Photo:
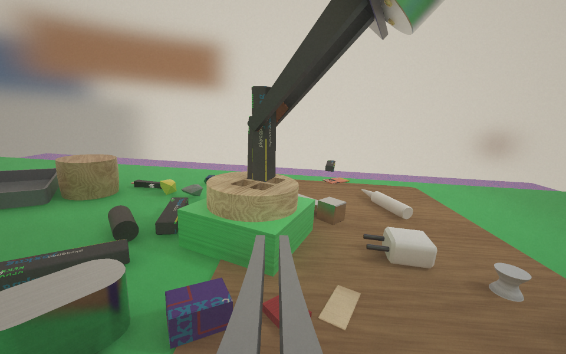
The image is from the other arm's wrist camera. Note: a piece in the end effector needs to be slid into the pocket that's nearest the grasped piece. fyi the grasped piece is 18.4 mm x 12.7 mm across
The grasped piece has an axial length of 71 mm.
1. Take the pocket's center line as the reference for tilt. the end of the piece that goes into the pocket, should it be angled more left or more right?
left
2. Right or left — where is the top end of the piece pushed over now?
It is pushed over to the left.
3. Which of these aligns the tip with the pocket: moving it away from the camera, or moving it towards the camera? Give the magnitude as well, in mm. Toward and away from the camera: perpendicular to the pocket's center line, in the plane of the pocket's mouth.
Hard to tell from this view: somewhere between 3 mm towards and 10 mm away. A closer look or another angle would help.
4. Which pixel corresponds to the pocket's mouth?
(262, 186)
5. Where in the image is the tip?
(264, 178)
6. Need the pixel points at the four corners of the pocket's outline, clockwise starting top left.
(248, 187), (260, 182), (274, 185), (263, 190)
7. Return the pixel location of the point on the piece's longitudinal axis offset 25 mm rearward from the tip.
(264, 148)
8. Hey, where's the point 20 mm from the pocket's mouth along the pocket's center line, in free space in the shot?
(263, 162)
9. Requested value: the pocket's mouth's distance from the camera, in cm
21.7 cm
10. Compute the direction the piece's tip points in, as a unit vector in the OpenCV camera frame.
[-0.02, 0.97, 0.26]
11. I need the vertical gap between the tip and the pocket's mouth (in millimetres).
8
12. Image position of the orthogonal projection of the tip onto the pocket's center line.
(262, 177)
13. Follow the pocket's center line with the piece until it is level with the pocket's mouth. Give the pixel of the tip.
(263, 187)
